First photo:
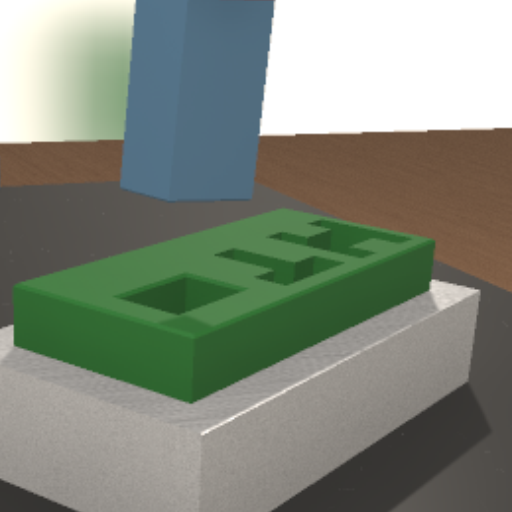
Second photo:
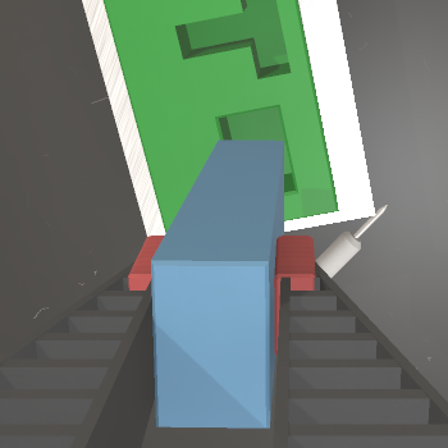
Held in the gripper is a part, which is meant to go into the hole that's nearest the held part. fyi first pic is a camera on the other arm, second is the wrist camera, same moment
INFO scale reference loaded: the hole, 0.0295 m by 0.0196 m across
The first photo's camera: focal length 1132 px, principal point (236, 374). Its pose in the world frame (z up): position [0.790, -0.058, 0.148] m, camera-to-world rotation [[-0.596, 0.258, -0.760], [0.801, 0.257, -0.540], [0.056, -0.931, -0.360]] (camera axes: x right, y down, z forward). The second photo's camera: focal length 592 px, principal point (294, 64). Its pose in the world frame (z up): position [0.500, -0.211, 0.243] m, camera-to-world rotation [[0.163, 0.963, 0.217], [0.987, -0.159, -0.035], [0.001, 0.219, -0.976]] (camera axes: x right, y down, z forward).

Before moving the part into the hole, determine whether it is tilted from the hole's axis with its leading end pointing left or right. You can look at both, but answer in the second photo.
right

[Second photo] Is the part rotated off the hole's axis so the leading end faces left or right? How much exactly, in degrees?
right, 2 degrees

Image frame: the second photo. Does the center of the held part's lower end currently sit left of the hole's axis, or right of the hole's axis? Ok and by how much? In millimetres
left, 0.1 mm

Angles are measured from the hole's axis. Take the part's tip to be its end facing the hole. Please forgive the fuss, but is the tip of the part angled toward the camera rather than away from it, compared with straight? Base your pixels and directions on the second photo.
No

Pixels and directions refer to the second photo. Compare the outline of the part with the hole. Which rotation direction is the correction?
Counterclockwise

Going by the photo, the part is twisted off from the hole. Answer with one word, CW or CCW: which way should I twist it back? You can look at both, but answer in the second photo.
CCW
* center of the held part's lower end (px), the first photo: (186, 195)
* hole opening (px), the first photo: (182, 292)
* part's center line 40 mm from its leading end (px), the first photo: (203, 30)
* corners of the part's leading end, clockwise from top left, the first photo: (122, 189), (202, 188), (248, 200), (168, 202)
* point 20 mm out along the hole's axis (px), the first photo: (185, 217)
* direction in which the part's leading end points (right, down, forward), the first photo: [-0.11, 0.95, 0.29]
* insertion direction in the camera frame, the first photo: [-0.06, 0.93, 0.36]
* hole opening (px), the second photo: (257, 155)
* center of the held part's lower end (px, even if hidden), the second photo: (251, 188)
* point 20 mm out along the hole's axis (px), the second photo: (253, 181)
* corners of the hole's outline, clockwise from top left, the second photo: (218, 118), (277, 107), (295, 191), (237, 202)
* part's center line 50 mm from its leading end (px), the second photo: (230, 272)
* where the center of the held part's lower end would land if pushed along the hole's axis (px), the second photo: (257, 155)
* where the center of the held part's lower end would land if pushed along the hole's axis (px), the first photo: (182, 292)
